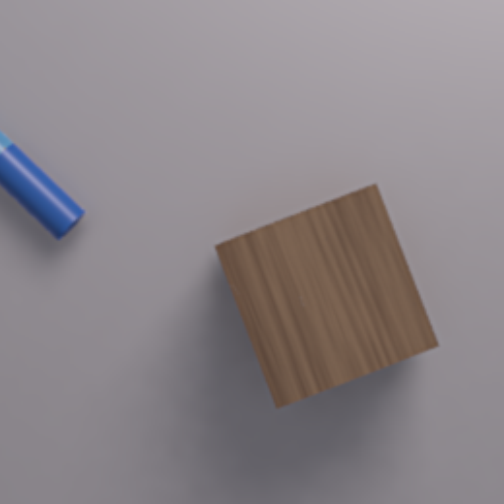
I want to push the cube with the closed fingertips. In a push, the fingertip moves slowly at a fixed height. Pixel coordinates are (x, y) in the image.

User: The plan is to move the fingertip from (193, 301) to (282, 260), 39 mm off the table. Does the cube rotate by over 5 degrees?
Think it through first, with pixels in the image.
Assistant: In the image, it goes mostly right.
The center of mass is at (324, 291).
The push's line passes above the center of mass.
Pushing right, above the center of mass, turns it clockwise.
Answer: Yes
